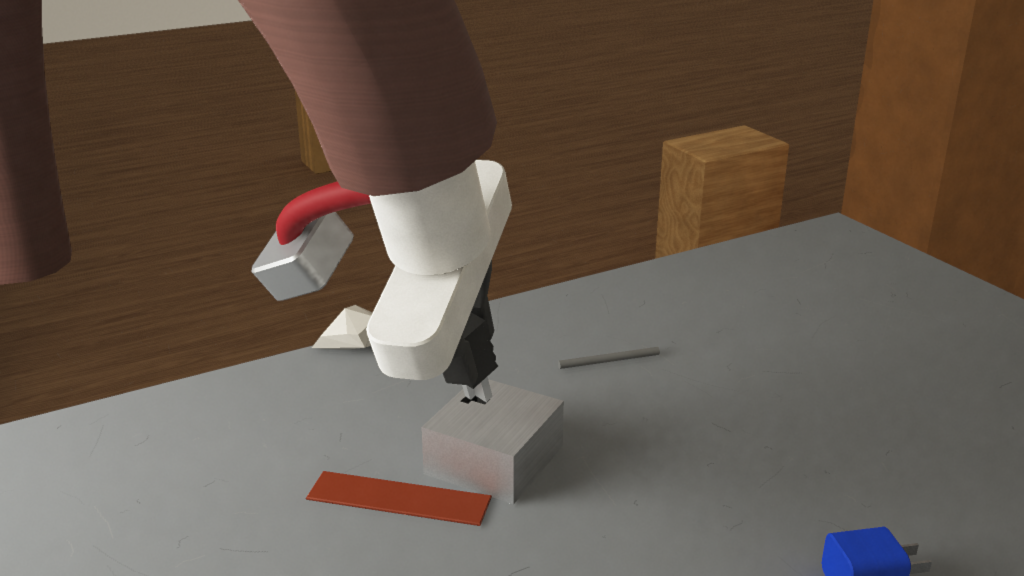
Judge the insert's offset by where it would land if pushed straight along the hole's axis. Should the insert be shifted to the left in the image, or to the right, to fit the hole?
It should be shifted to the left.

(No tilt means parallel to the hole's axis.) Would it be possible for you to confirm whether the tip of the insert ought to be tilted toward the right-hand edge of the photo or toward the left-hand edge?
It ought to be tilted toward the left-hand edge.

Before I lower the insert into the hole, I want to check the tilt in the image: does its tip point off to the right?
Yes

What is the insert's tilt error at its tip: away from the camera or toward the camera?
The tip is off by 16.5° away from the camera.

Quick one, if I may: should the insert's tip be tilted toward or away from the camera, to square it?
Toward

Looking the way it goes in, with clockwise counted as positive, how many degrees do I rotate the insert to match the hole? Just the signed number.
-16.3

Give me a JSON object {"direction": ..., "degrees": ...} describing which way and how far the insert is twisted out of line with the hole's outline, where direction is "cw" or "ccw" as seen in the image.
{"direction": "cw", "degrees": 16.3}

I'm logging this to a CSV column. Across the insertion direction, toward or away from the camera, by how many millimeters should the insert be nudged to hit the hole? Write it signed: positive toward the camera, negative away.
-30.2

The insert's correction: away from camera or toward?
Away from the camera.
